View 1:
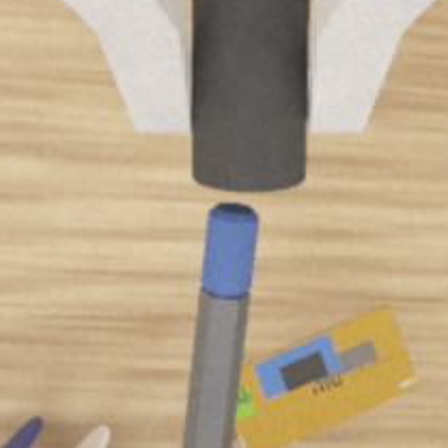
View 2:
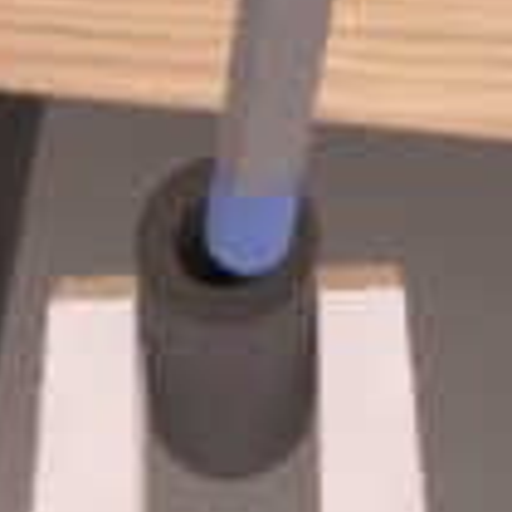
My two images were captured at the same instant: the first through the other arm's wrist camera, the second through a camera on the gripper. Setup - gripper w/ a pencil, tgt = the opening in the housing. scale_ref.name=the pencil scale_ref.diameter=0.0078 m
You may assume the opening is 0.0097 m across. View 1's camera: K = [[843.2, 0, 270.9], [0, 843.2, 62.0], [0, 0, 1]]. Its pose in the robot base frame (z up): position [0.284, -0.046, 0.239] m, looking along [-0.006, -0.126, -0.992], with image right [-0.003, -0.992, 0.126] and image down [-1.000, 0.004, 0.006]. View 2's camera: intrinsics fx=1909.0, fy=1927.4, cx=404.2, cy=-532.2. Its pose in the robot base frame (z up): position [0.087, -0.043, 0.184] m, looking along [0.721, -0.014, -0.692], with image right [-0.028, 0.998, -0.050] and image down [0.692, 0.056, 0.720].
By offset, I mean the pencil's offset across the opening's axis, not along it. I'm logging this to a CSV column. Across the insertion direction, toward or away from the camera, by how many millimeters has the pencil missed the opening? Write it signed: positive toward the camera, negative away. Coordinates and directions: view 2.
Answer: 3
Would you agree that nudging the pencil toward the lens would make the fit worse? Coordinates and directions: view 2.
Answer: Yes
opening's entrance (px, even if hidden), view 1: (249, 175)
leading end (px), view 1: (234, 208)
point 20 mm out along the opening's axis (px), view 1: (247, 300)
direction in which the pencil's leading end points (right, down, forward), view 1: [0.12, -0.98, -0.13]
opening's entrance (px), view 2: (226, 237)
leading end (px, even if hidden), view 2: (247, 237)
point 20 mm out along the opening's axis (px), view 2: (221, 111)
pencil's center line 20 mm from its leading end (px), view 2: (268, 112)
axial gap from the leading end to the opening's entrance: 4 mm
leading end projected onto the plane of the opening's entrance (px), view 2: (248, 263)
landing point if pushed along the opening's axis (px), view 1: (235, 180)
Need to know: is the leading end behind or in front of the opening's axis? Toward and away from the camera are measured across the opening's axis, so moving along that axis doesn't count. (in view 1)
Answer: in front
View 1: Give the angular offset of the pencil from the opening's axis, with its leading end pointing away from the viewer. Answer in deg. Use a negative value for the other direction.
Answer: 1
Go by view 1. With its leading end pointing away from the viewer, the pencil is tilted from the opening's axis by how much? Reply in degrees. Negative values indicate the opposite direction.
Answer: 1
